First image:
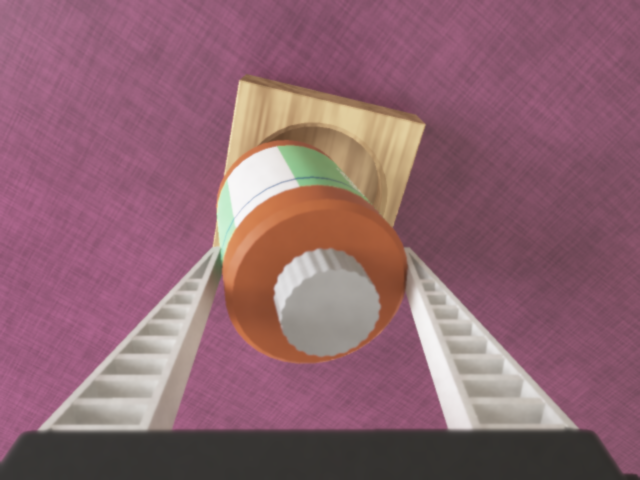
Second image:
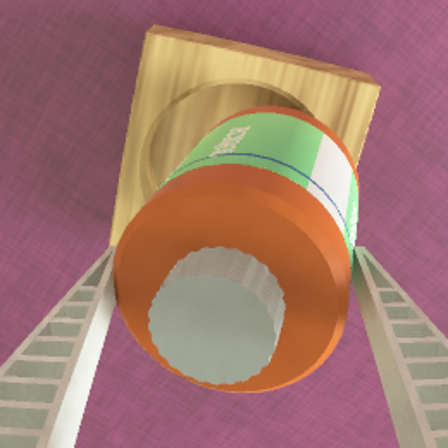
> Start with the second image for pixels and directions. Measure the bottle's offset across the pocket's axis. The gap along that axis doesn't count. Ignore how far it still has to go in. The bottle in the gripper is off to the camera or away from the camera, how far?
Away from the camera, 1.7 mm.

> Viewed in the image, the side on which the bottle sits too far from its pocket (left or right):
Right

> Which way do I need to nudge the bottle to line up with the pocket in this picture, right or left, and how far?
Left, 11.9 mm

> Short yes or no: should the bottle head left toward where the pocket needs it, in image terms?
Yes

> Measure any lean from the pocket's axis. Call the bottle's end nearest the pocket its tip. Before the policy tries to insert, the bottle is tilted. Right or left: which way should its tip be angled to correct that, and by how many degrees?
Left, 12 degrees

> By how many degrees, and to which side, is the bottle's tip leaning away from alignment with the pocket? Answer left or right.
12 degrees, right
